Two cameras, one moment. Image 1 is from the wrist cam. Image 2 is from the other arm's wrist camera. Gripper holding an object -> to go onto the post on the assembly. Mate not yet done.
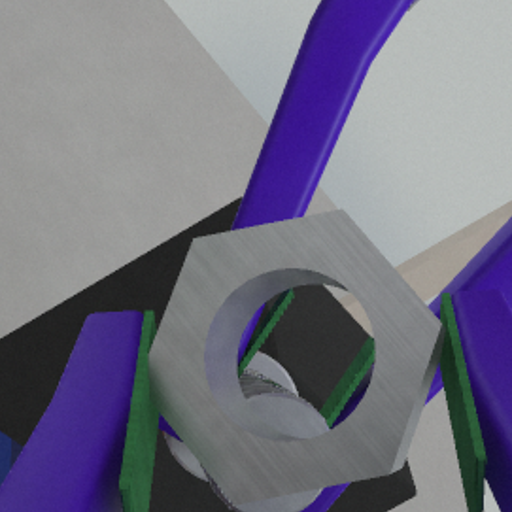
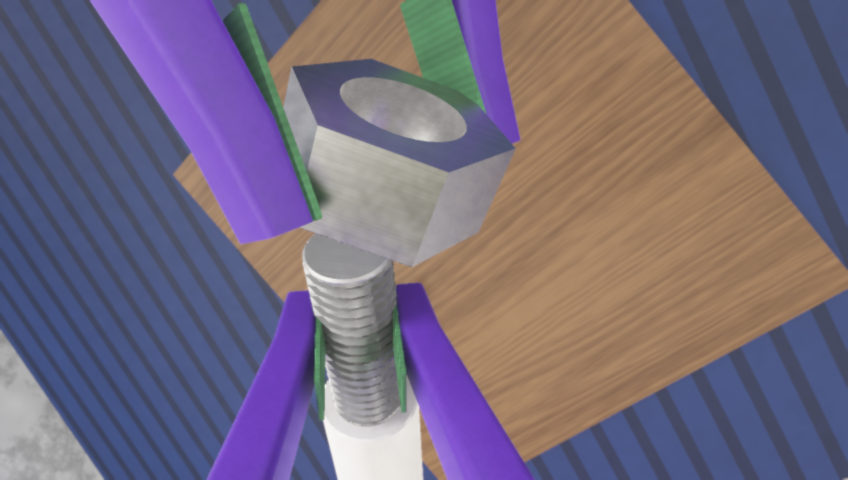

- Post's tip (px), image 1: (272, 456)
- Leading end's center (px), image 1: (313, 360)
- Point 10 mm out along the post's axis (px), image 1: (282, 466)
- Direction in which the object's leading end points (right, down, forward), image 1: [0.03, 0.19, 0.98]
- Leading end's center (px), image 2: (376, 197)
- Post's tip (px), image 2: (346, 249)
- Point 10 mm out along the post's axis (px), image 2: (341, 213)
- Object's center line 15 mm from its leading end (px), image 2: (401, 119)
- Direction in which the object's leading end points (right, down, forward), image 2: [-0.30, 0.78, 0.54]
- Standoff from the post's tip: 24.5 mm
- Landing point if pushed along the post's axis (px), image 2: (385, 294)
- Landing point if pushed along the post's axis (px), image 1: (285, 349)

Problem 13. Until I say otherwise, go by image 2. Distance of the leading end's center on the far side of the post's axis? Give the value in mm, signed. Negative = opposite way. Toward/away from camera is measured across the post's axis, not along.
-14.8

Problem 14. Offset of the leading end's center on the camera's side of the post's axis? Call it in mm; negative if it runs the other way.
+14.8

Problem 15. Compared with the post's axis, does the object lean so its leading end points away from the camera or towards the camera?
Towards

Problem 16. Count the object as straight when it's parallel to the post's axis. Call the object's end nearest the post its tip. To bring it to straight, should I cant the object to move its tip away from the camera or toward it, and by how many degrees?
Tip away from the camera, 4°

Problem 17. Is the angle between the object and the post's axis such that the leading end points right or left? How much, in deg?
Left, 20°

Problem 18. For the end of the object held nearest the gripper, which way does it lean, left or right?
right
